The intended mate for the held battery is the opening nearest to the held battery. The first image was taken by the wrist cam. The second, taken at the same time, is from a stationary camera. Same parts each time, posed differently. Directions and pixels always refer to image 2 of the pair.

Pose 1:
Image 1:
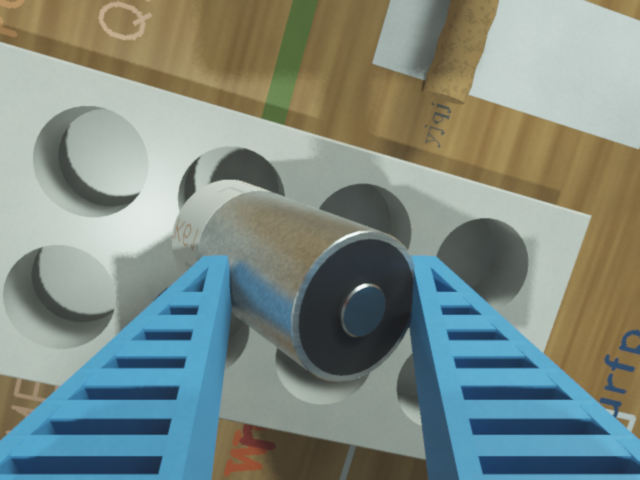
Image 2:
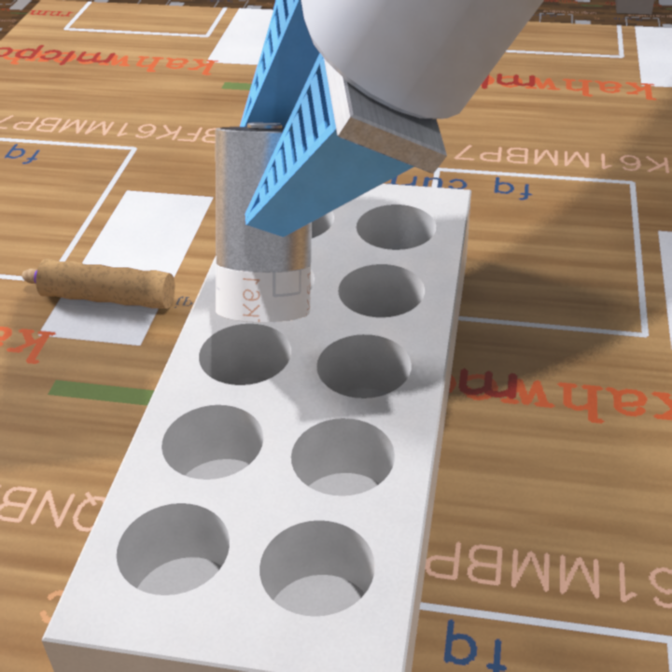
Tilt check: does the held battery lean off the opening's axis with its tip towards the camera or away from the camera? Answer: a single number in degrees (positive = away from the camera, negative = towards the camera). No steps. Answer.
-26
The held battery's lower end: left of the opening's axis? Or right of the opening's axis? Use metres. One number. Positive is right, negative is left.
0.006
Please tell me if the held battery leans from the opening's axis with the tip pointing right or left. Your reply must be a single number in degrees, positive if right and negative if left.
-6
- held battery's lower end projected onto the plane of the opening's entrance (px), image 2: (267, 355)
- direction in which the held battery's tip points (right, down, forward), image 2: [-0.03, 0.97, 0.25]
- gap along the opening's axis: 0.016 m

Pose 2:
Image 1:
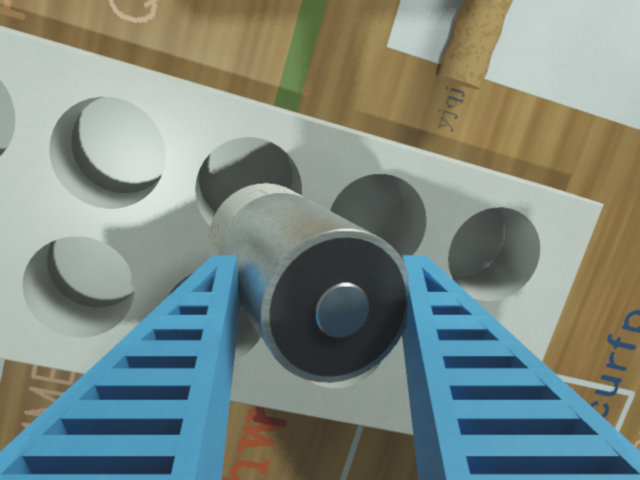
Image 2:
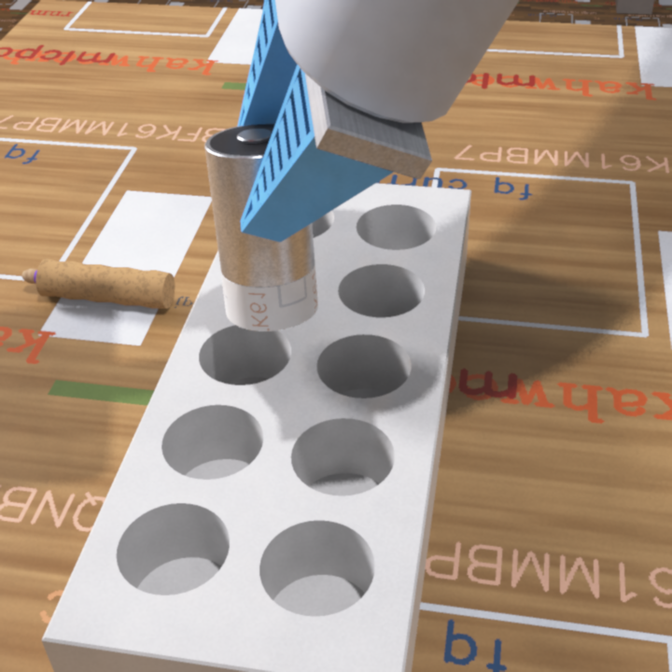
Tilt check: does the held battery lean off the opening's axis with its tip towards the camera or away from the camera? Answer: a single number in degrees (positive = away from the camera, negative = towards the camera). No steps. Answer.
-11
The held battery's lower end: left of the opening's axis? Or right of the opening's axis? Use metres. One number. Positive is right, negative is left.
0.009
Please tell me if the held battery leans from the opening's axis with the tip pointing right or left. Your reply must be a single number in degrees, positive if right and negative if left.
0
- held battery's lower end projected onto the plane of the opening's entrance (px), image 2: (275, 344)
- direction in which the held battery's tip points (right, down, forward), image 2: [0.06, 0.86, 0.51]
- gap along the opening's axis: 0.013 m

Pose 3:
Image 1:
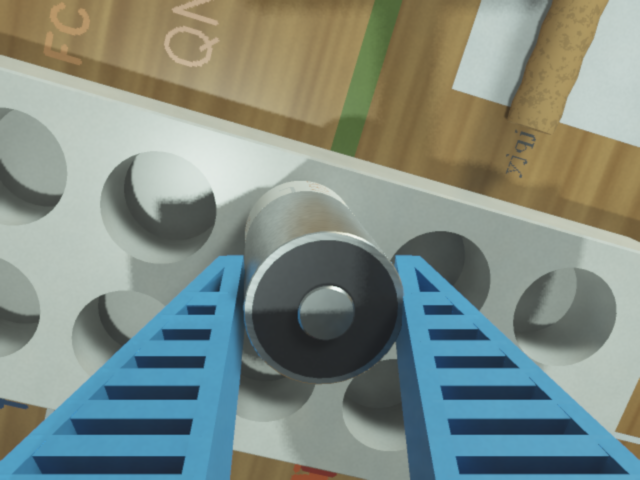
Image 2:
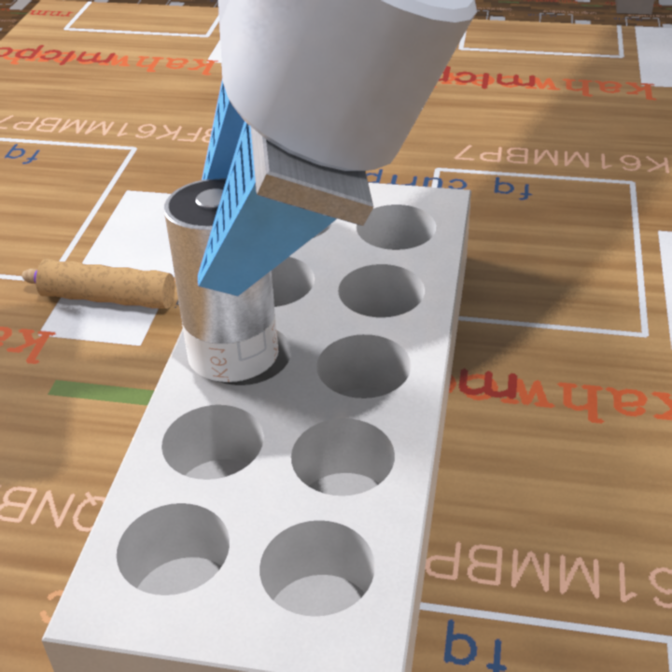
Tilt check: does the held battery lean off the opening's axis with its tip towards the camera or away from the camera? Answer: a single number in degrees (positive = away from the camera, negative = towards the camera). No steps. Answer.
-3
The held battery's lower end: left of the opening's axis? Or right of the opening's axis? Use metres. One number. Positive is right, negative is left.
-0.003
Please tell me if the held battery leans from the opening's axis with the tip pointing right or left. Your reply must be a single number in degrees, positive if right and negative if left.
0
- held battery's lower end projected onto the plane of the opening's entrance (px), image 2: (233, 355)
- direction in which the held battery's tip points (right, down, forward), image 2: [0.04, 0.79, 0.61]
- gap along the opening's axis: 0.001 m
